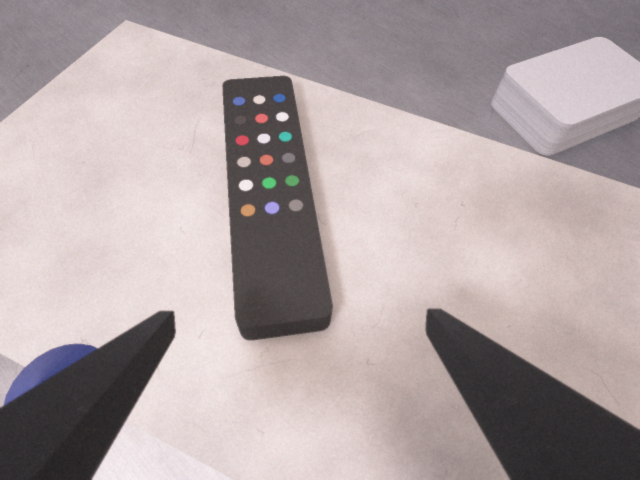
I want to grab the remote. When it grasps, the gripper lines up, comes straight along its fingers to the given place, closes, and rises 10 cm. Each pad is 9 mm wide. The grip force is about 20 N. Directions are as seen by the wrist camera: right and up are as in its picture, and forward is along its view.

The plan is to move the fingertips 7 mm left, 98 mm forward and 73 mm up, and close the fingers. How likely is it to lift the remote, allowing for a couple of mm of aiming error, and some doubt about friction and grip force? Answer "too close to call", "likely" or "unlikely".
too close to call

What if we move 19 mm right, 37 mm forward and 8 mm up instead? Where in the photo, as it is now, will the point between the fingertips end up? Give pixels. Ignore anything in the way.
(351, 284)
